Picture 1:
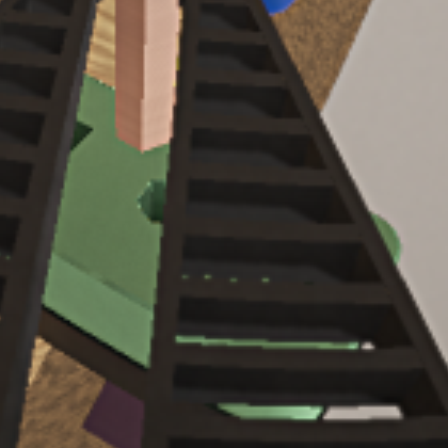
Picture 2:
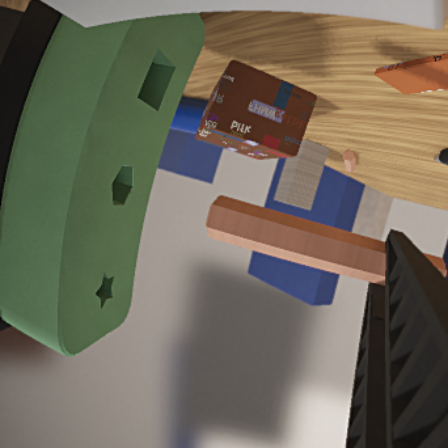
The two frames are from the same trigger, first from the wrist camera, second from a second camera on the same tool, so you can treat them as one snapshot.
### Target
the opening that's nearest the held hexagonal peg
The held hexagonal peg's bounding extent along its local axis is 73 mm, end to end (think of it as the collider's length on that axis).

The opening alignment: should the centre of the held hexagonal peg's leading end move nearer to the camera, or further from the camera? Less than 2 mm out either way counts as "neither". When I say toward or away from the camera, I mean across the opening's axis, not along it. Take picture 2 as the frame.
Further

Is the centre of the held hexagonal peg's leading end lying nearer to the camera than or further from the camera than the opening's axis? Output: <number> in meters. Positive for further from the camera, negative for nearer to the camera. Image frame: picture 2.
-0.0113
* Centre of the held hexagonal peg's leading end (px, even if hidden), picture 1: [144, 129]
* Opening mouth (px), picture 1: [167, 201]
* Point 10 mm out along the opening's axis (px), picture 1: [168, 178]
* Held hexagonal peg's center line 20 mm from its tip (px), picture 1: [146, 65]
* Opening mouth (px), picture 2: [123, 185]
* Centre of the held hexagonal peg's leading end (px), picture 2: [212, 215]
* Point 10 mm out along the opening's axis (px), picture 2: [145, 192]
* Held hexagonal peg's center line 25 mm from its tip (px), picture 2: [290, 237]
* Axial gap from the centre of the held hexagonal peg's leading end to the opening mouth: 0.0409 m
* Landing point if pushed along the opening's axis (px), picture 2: [107, 182]
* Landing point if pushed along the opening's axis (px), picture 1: [141, 231]

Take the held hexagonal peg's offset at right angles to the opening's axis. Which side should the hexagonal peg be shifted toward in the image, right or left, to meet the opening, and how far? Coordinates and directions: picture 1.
Right, 5.9 mm
